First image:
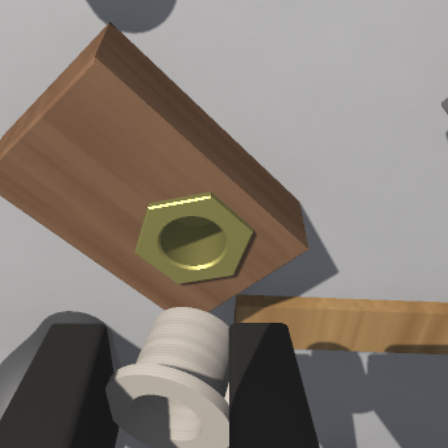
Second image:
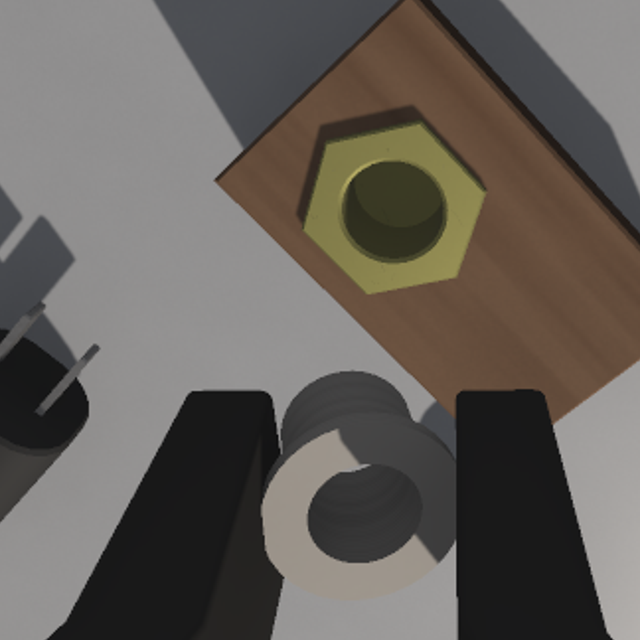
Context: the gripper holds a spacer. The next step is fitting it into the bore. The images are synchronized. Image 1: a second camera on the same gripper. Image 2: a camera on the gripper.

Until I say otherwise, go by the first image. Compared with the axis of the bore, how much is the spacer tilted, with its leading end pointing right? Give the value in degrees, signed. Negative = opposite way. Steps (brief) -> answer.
Leading end at (195, 338)
10 mm back along its center line: (177, 385)
If it were straight, that would be at (193, 387)
The difference has a component of 15.4 px left
At about 6.19 px/mm, that's 15.4 / 6.19 = 2.5 mm
Its rear end leans asin(2.5 / 10) = 14° that way, so its leading end points right
Final answer: 14
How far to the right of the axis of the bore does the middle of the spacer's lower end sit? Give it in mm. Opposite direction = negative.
1.4
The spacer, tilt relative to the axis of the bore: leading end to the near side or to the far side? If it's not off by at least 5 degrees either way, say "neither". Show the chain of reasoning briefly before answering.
If it were straight, the spacer would be seen about 51° from end-on
It's seen about 53° from end-on
Its rear end leans 53 - 51 = 2° to the far side, so its leading end points to the near side
Final answer: neither
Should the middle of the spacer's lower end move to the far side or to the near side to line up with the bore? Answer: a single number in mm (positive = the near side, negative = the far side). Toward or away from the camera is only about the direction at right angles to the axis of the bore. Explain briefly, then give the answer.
The first image: leading end at (195, 338), bore at (192, 243)
The second image: leading end at (346, 429), bore at (392, 211)
Let g be the gap along the axis, d the offset away from the first image's camera, and s the offset to the right in the first image
s ≈ 1.4 mm
In the first image it looks 16.5 mm out along the axis: 0.66 g + 0.75 d - 0.01 s = 16.5
In the second image it looks 26.4 mm out along the axis: 0.31 g - 0.93 d + 0.2 s = 26.4
Solving: g = 41.3 mm, d = -14.3 mm
Final answer: -14.3
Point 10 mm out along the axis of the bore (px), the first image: (191, 271)
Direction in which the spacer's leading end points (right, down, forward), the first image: [0.28, -0.60, 0.75]
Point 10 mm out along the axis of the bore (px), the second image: (386, 231)
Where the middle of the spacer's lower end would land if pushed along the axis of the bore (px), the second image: (379, 294)
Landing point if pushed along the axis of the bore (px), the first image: (200, 198)
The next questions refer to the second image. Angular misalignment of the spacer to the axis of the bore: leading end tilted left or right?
Left
